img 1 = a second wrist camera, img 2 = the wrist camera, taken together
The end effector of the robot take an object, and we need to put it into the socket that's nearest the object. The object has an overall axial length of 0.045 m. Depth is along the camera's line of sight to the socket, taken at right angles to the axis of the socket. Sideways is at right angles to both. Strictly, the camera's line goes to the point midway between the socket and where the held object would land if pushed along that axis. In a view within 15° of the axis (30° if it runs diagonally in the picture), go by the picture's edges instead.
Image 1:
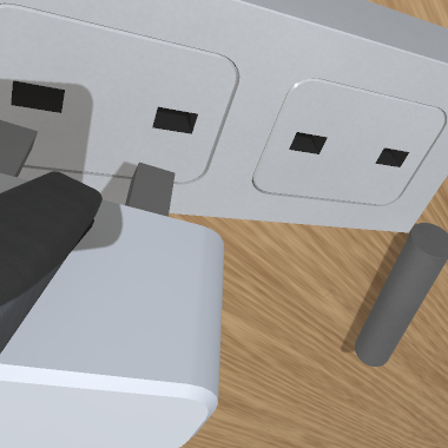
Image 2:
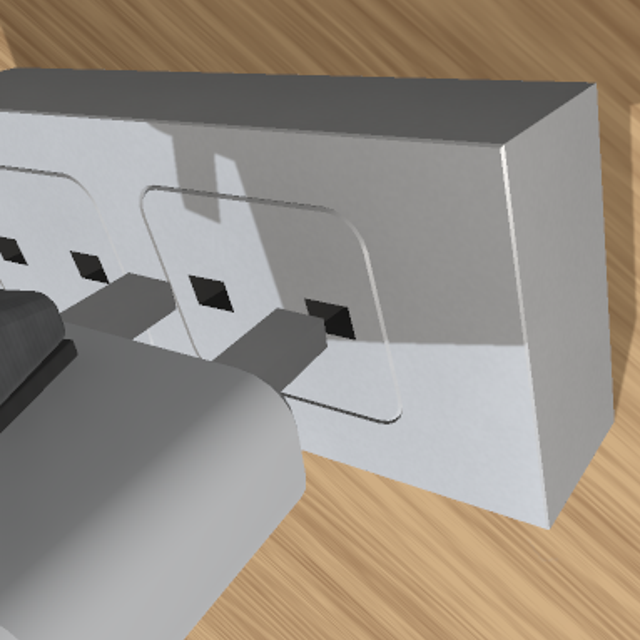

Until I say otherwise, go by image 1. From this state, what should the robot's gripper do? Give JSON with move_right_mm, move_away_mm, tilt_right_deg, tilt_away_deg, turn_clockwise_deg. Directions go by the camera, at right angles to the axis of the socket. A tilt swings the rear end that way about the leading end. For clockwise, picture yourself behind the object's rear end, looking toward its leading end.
{"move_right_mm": 2.8, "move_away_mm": -4.5, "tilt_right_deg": 8, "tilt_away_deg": 0, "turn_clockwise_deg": -7}
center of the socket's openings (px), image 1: (111, 109)
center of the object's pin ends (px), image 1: (88, 153)
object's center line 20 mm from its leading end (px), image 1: (55, 241)
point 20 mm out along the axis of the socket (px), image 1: (104, 186)
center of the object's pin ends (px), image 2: (227, 306)
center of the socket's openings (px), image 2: (267, 305)
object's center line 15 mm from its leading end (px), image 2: (132, 377)
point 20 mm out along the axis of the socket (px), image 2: (139, 391)
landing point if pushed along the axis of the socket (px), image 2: (272, 278)
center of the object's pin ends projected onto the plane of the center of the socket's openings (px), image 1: (91, 127)

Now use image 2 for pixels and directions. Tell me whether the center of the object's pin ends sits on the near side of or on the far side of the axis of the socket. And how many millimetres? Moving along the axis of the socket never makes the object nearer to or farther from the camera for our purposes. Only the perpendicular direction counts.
4.5 mm to the near side

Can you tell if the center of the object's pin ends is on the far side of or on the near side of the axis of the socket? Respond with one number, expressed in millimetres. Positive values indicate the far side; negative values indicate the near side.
-4.5
